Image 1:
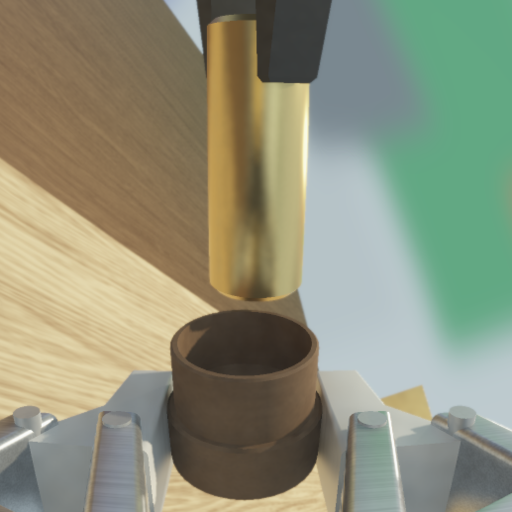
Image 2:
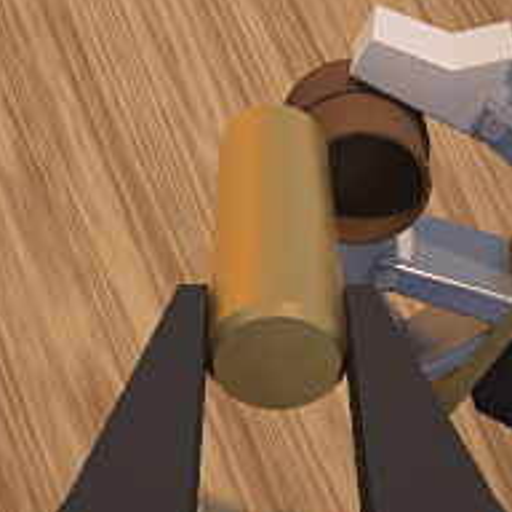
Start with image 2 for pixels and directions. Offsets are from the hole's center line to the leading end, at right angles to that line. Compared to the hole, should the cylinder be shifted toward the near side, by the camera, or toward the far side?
Toward the far side, 11.7 mm.

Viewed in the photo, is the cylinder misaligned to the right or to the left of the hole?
Left

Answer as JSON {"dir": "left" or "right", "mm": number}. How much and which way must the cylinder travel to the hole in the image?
{"dir": "right", "mm": 14.9}

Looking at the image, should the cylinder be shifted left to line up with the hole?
No
